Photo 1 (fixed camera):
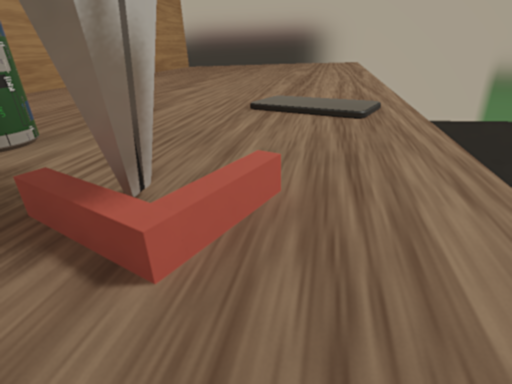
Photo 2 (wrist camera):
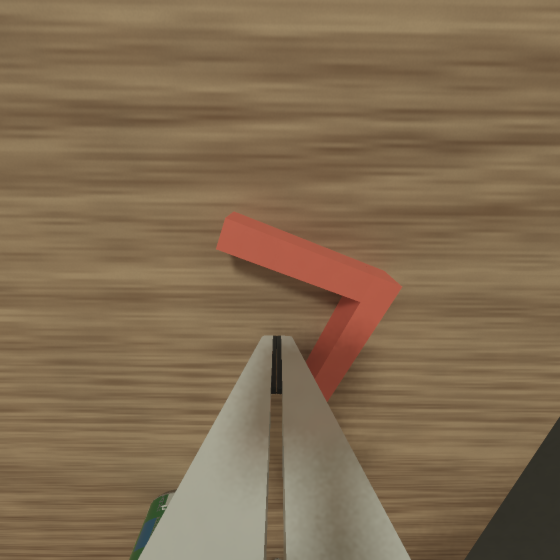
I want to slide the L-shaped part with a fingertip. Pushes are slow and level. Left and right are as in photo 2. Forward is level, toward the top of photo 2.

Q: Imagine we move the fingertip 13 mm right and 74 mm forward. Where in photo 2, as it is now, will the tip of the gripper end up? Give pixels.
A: (303, 213)

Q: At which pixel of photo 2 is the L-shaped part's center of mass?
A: (321, 310)

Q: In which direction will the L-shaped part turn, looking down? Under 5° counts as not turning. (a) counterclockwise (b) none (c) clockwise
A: c
